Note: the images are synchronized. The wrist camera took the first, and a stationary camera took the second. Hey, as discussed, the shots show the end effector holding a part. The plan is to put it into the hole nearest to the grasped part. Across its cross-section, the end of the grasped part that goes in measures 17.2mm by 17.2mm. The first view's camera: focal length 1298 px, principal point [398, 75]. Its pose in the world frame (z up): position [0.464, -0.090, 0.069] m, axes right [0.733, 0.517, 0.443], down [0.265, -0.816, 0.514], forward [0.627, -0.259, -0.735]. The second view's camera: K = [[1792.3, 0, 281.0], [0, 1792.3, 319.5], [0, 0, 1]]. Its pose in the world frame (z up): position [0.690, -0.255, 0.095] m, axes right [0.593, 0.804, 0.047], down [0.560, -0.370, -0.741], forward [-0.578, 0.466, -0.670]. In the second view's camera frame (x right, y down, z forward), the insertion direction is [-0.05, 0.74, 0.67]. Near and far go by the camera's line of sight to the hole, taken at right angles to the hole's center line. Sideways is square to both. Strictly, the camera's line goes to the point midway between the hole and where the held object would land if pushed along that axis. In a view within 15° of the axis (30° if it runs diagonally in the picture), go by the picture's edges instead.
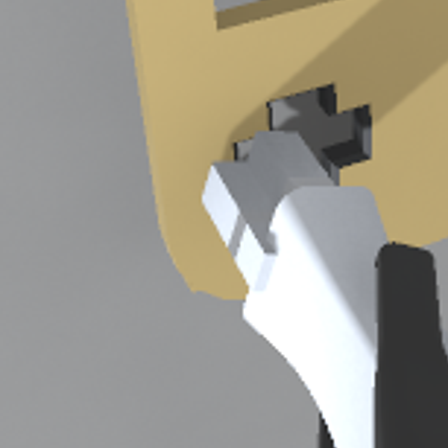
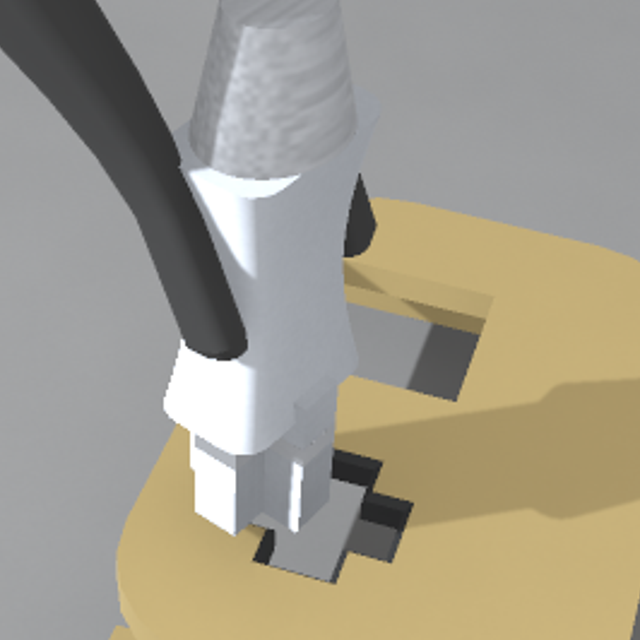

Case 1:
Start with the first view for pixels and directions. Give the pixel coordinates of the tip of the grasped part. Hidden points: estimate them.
[260, 178]
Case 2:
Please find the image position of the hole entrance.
[305, 151]
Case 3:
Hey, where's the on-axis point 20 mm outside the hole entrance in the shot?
[362, 232]
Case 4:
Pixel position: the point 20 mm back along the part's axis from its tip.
[313, 264]
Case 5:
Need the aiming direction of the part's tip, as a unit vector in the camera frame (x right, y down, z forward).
[-0.43, -0.52, 0.74]
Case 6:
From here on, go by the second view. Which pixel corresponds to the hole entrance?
[319, 509]
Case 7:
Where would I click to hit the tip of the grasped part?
[258, 486]
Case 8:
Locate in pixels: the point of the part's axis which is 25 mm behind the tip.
[264, 338]
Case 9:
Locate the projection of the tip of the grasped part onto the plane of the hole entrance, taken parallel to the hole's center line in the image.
[257, 497]
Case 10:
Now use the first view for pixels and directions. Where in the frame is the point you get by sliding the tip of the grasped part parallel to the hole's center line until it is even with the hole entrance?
[255, 170]
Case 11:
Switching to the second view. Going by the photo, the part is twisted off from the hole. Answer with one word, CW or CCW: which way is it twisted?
CW
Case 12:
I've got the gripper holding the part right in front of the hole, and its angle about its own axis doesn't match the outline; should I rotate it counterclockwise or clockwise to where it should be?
Rotate it 20° counterclockwise.
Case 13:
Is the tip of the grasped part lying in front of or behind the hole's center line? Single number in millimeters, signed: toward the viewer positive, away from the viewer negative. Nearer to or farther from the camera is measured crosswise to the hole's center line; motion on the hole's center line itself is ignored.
-1
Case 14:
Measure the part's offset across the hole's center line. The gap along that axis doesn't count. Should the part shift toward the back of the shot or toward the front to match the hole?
Toward the front
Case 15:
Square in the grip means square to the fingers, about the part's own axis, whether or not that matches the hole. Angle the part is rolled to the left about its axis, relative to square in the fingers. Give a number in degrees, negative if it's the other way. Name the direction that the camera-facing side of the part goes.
0
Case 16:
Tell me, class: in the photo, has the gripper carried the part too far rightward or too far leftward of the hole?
It has carried it too far leftward.
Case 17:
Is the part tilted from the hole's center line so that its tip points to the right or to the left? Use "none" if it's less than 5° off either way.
none
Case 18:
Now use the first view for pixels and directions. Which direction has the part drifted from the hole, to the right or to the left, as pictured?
It has drifted to the left.
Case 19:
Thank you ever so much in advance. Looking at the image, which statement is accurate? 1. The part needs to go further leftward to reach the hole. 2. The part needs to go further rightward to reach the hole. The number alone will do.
2
